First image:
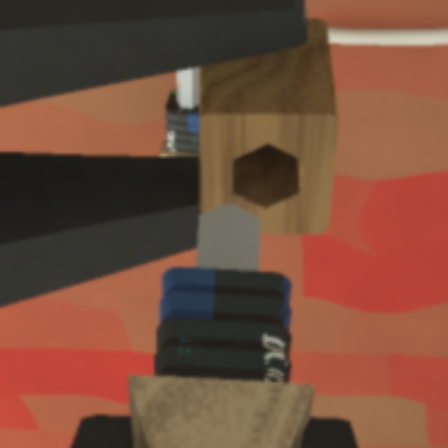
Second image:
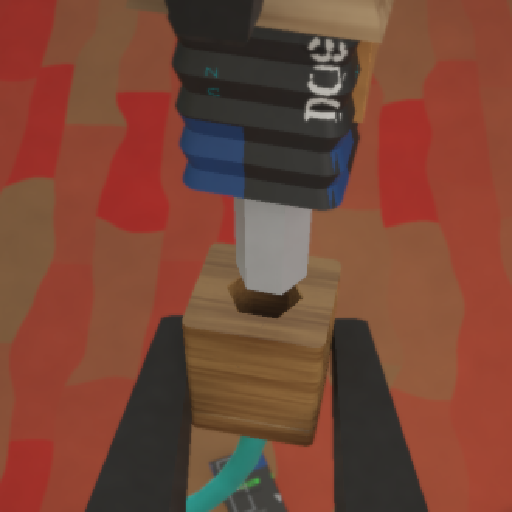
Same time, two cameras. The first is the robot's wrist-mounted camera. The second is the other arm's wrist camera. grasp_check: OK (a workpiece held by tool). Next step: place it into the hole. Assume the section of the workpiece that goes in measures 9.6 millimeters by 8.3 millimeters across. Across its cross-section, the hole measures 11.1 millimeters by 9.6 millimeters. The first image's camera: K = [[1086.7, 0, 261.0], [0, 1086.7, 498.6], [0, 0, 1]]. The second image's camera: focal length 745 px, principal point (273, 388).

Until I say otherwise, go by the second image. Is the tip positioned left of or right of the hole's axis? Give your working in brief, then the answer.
Tip at (271, 271), hole at (264, 291)
Gap along the axis ≈ 8.9 mm
Pushed straight in, it lands at (269, 319)
Its miss has a component of 5.6 px right
Scale that way ≈ 6.94 px/mm
Offset = 5.6 / 6.94 = 0.8 mm
Answer: Right

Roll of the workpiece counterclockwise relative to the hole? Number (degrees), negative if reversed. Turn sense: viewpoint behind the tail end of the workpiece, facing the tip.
-2

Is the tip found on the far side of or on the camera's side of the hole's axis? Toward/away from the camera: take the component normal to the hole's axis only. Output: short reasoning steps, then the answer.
The second image: tip at (271, 271), hole at (264, 291)
The first image: tip at (229, 229), hole at (266, 177)
Let g be the gap along the axis, d the offset away from the second image's camera, and s the offset to the right in the second image
s ≈ 0.8 mm
In the second image it looks 2.7 mm out along the axis: 0.73 g + 0.68 d = 2.7
In the first image it looks -5.5 mm across the axis (right is positive): 0.99 d + 0.11 s = -5.5
Solving: g = 9.0 mm, d = -5.6 mm
Answer: Camera's side

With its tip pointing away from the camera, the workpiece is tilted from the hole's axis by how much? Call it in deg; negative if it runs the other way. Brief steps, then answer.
If it were straight, the workpiece would be seen about 49° from end-on
It's seen about 46° from end-on
Its tail end leans 49 - 46 = 3° towards the camera, so its tip points away from the camera
Answer: 3
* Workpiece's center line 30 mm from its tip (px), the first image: (221, 393)
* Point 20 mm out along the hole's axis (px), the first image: (271, 274)
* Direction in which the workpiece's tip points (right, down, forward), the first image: [0.02, -0.81, 0.59]
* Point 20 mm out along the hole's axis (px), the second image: (267, 174)
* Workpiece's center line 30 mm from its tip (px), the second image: (276, 53)
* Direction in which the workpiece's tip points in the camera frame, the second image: [-0.02, 0.61, 0.80]
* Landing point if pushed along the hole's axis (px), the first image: (228, 187)

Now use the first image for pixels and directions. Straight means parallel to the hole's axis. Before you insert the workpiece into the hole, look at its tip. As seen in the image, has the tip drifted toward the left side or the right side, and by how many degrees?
The right side, 3 degrees

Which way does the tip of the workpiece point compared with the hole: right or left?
Right
